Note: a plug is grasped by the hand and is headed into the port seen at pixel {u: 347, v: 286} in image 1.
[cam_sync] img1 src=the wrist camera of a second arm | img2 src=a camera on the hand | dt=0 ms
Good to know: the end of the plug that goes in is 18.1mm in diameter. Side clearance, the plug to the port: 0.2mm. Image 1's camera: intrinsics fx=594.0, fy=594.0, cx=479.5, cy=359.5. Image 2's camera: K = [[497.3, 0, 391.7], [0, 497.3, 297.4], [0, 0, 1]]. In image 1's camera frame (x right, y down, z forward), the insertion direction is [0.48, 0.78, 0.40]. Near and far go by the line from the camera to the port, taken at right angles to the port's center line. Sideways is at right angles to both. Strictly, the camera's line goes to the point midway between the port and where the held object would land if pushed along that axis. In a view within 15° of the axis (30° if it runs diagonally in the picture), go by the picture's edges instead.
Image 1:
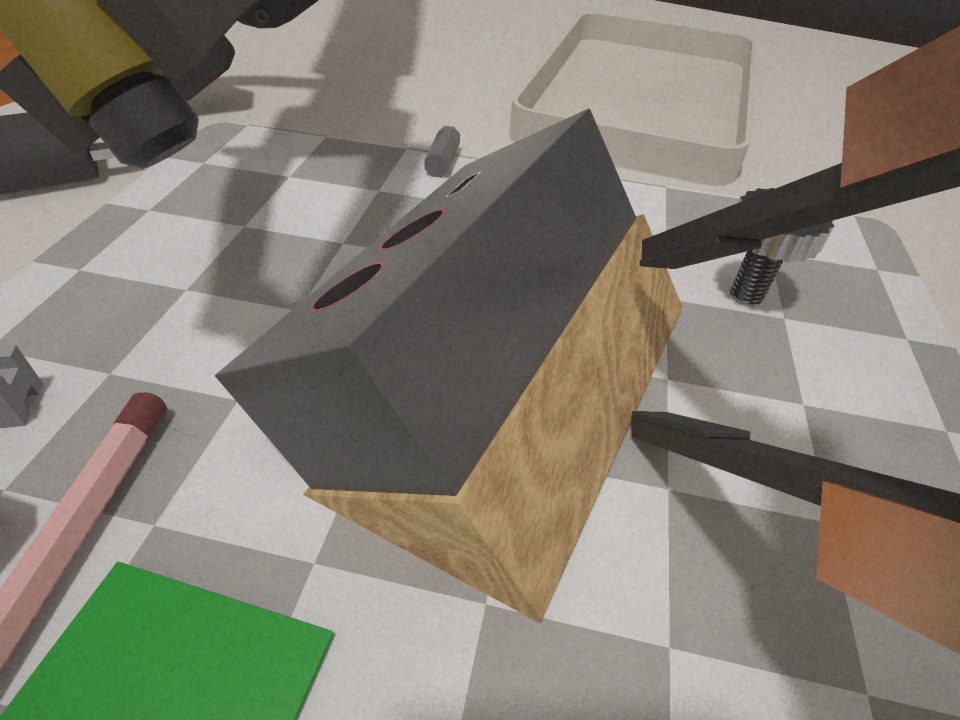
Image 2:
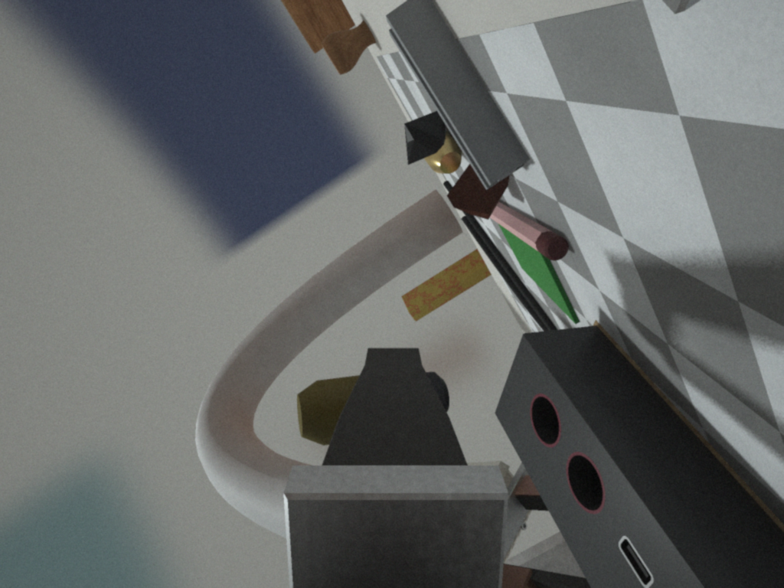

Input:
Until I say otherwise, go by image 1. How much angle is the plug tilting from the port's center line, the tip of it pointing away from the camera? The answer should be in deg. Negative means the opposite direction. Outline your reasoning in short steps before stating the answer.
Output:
If it were straight, the plug would be seen about 96° from end-on
It's seen about 96° from end-on
Its rear end leans 96 - 96 = 0°
So: 0
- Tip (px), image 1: (169,152)
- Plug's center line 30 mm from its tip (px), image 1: (59,6)
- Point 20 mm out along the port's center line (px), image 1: (295,210)
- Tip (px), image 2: (442,395)
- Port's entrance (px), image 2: (544,420)
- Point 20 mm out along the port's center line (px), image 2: (499,427)
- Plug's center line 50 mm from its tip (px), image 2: (305,414)
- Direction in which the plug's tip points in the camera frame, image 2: [0.96, -0.08, 0.28]
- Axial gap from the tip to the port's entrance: 42.3 mm
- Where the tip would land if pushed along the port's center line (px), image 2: (542,381)
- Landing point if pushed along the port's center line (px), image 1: (292,317)
